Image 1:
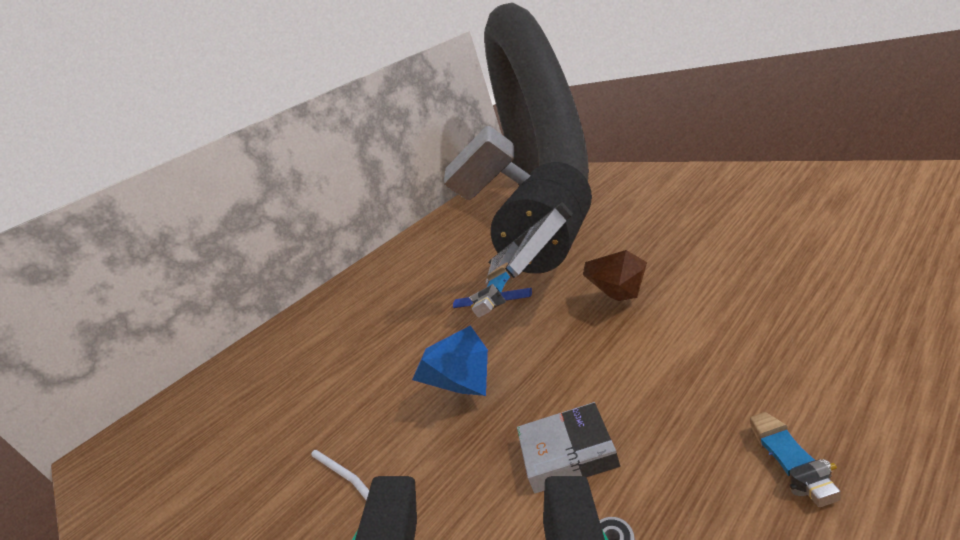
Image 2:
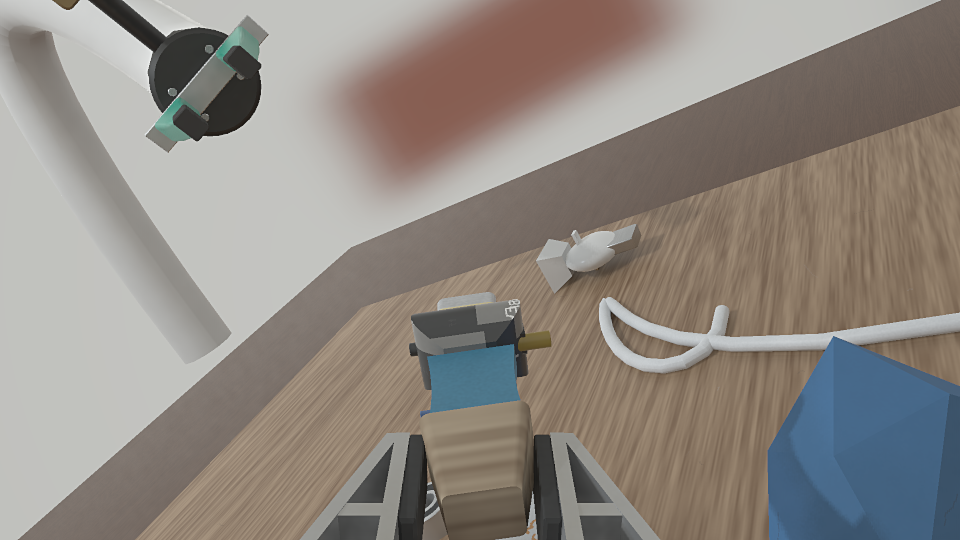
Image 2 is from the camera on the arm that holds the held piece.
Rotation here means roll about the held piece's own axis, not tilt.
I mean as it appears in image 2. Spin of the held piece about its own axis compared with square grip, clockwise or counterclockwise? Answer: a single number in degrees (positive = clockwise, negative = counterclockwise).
-8
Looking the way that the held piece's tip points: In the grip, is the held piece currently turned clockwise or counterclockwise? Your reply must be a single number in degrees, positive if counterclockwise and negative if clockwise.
+8
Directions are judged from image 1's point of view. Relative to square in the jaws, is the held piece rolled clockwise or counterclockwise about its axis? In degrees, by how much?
8° clockwise
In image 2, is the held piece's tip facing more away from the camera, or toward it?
away
